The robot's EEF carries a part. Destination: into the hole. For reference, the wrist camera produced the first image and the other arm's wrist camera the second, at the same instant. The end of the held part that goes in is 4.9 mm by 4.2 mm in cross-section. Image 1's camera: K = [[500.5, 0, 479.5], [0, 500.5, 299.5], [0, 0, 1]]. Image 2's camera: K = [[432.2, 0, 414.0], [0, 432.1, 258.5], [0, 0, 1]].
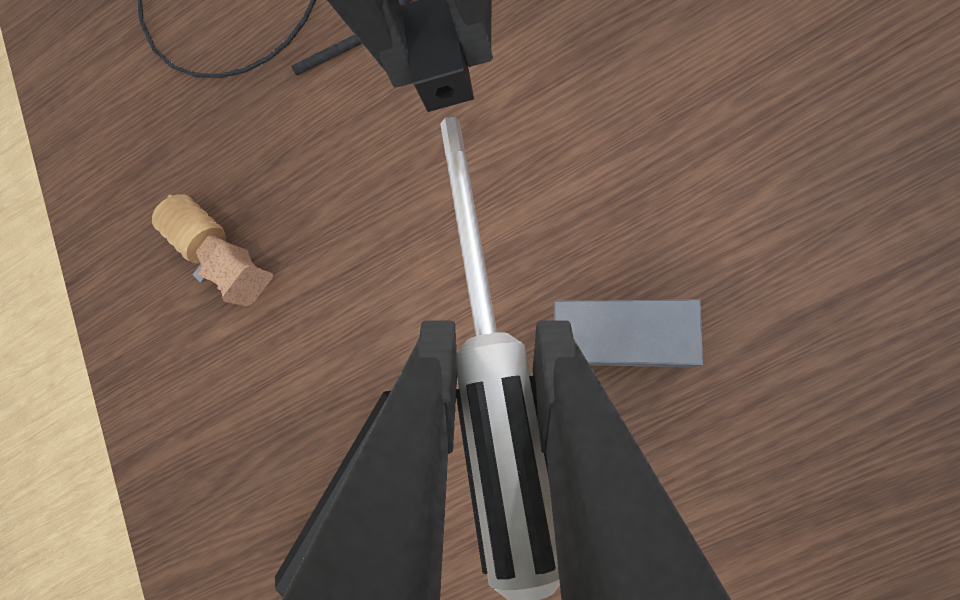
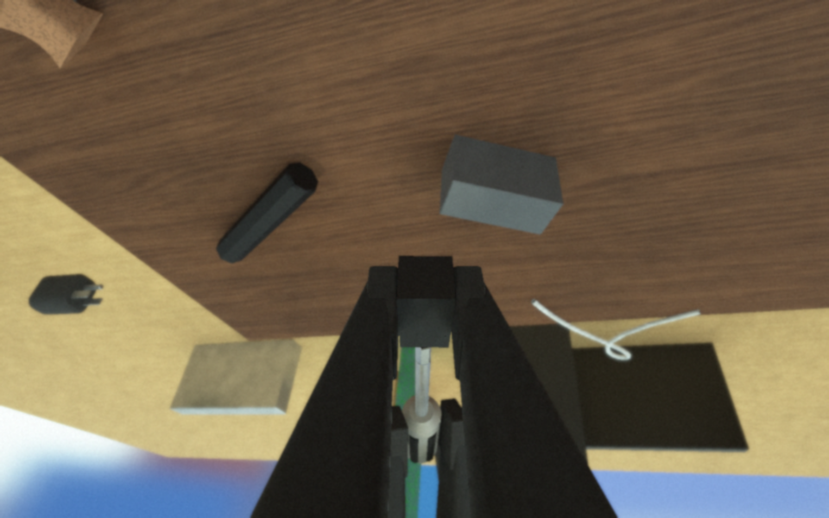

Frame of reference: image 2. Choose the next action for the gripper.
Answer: Twist the part 13 deg anticlockwise, as seen from its rear end. Then push it straight in.
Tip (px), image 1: (449,121)
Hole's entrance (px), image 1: (444,92)
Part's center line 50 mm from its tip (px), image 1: (482,312)
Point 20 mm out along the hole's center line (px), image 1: (456,161)
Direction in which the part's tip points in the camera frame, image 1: [-0.16, -0.95, 0.27]
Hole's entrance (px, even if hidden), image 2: (424,327)
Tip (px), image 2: (423,342)
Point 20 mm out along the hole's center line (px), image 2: (423,359)
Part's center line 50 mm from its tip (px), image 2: (421,405)
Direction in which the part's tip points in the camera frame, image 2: [0.00, -0.63, -0.78]
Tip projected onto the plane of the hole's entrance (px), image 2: (424,327)
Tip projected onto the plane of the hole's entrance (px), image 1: (444,92)
